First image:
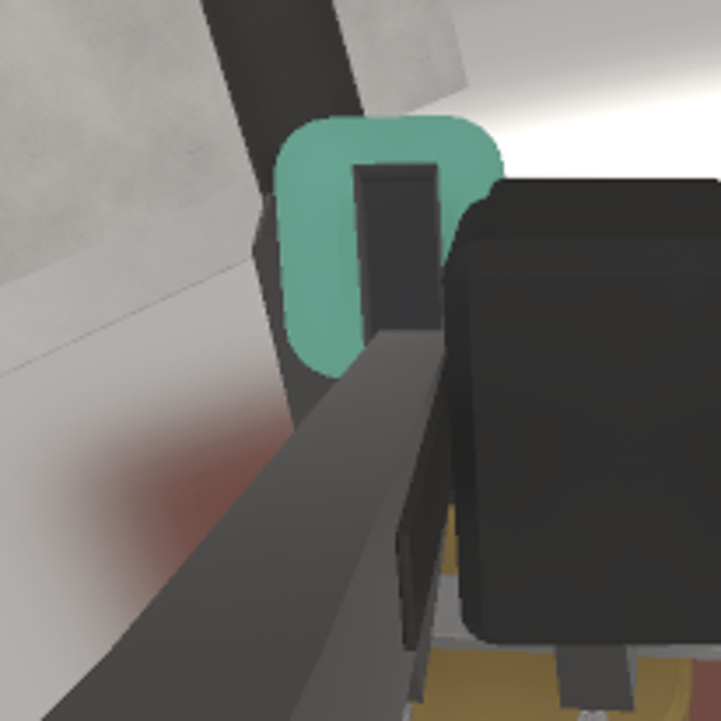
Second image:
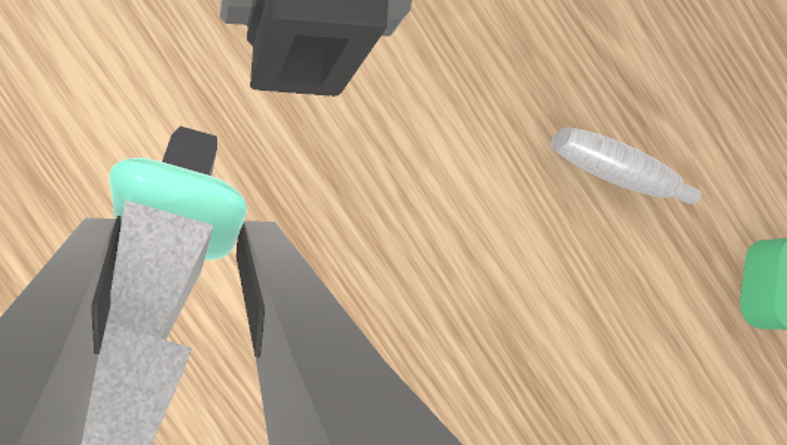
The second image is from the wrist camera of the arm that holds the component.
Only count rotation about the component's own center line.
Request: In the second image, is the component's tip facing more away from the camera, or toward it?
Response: away
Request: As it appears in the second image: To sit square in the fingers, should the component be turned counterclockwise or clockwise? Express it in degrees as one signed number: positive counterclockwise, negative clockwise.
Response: 2.5
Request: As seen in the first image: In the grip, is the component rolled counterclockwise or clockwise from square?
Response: counterclockwise
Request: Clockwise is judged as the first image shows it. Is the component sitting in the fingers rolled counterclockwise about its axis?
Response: yes
